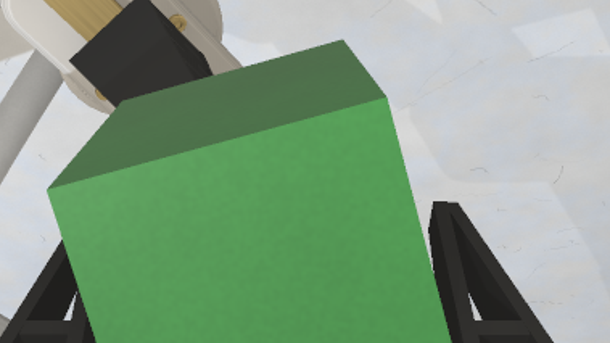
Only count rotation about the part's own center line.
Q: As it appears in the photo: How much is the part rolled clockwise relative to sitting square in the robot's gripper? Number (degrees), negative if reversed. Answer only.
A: -15

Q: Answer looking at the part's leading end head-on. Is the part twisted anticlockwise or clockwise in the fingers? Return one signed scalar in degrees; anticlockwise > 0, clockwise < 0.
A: -15

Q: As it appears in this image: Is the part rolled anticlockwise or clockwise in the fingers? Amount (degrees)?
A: Anticlockwise, 15 degrees

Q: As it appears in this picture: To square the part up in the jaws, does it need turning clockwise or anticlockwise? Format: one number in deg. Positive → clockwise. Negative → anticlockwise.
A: 15
